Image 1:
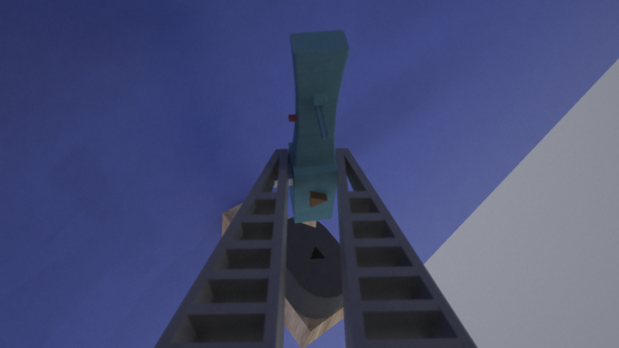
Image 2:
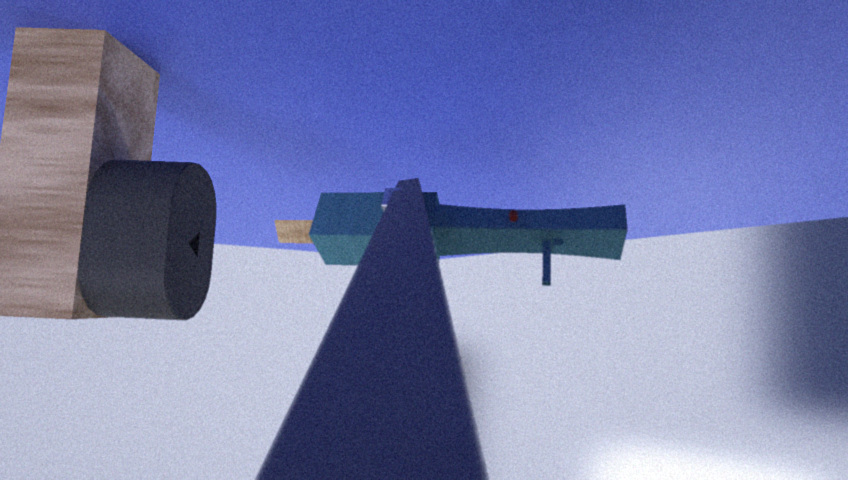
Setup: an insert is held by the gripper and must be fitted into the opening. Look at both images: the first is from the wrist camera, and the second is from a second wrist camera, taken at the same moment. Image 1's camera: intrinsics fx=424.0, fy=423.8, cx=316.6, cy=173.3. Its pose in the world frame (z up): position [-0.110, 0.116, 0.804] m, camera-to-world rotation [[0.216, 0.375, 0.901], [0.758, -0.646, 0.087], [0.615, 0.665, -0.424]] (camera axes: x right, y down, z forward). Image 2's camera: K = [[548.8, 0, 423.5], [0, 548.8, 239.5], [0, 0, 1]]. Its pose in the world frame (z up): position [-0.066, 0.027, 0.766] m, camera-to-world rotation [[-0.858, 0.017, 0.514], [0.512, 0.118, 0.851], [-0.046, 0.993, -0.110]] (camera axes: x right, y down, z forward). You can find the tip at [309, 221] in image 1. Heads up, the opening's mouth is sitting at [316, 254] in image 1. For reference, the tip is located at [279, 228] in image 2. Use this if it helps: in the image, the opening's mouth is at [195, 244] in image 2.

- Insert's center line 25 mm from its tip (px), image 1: [311, 180]
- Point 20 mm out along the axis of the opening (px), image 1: [327, 225]
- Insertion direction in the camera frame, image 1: [-0.18, 0.64, 0.74]
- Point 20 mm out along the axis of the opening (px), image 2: [278, 247]
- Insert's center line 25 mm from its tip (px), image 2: [384, 229]
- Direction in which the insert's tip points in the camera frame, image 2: [-0.98, -0.02, 0.21]
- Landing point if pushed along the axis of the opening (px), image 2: [187, 224]
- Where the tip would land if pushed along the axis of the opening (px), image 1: [300, 252]
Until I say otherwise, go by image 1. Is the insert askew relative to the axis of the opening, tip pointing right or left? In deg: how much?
6.2° right
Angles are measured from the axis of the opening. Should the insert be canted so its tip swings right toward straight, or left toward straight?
Left
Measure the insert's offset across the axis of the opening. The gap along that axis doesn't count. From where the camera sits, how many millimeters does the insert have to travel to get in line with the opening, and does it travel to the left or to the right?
6.2 mm, to the right
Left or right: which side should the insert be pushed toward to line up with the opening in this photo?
right
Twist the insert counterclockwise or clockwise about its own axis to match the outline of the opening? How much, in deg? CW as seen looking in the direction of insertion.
28.1° counterclockwise
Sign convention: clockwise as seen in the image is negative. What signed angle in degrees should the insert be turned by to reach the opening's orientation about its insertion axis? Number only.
28.1
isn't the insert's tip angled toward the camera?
no
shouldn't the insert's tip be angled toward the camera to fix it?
yes
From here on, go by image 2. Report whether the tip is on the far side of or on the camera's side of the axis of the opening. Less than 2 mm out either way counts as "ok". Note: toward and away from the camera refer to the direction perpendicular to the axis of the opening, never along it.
Camera's side
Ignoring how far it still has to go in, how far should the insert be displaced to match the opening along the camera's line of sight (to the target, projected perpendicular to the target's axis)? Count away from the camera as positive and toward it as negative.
+4.5 mm
